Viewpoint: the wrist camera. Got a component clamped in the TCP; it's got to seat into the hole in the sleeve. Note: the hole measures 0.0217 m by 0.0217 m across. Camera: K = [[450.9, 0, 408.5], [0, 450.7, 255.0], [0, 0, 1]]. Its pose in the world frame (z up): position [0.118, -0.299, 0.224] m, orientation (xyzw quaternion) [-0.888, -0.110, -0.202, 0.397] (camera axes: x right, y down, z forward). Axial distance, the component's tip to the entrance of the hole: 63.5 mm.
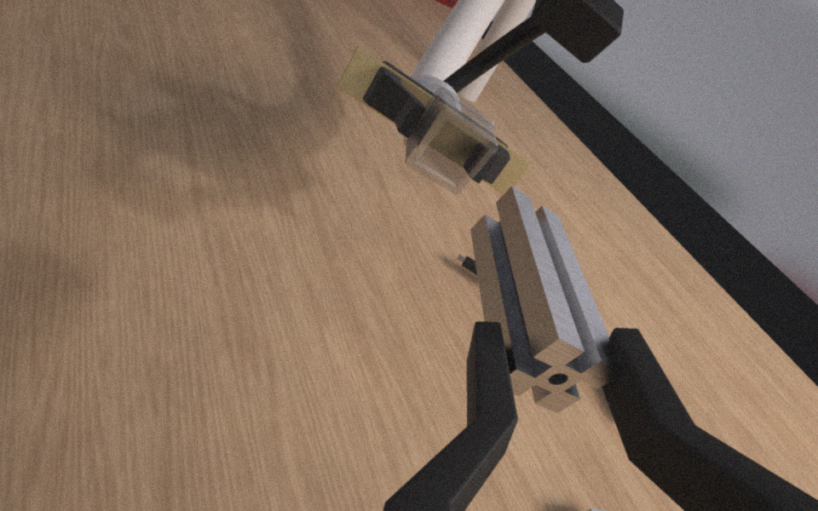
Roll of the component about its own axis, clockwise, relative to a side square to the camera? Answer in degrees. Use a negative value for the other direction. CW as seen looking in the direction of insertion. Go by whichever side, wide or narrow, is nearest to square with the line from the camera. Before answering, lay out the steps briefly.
Across its tip, its midline runs from [493, 242] to [535, 201]
Square to the camera, that would run from [483, 231] to [545, 214]
So it's rolled about 35° counterclockwise
=> -35
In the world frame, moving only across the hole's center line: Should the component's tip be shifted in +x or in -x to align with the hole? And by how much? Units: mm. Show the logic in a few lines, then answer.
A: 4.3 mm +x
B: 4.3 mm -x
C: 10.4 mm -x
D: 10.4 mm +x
Move right ≈ -17.8 mm, along [0.75, 0.03, 0.66]
Move away from the camera ≈ 4.4 mm, along [0.67, -0.02, -0.75]
x: -17.8 × 0.75 + 4.4 × 0.67 = -10.4 mm
=> C
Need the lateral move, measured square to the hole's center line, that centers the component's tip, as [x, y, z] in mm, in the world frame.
[-10.4, -0.6, -15.1]
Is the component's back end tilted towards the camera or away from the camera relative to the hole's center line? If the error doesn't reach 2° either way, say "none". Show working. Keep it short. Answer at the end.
If it were straight, the component would be seen about 37° from end-on
It's seen about 37° from end-on
Its back end leans 37 - 37 = 0°
=> none
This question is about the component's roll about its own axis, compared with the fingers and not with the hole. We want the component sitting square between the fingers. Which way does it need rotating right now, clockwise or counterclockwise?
It needs rotating counterclockwise, by 31°.
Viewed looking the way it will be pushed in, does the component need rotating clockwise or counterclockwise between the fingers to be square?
counterclockwise
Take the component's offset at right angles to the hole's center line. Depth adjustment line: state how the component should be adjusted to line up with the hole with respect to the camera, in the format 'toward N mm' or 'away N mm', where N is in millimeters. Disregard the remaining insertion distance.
away 4.4 mm
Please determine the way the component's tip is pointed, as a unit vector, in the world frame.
[-0.01, 1.00, -0.03]
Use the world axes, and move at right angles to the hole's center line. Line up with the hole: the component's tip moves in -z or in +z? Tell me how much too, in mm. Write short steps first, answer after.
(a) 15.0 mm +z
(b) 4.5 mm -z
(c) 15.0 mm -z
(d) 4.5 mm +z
Move right ≈ -17.8 mm, along [0.75, 0.03, 0.66]
Move away from the camera ≈ 4.4 mm, along [0.67, -0.02, -0.75]
z: -17.8 × 0.66 + 4.4 × -0.75 = -15.0 mm
=> c
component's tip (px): [514, 222]
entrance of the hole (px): [451, 155]
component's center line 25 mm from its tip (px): [528, 274]
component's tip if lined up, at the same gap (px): [462, 244]
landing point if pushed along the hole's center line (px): [489, 136]
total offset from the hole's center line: 18.4 mm
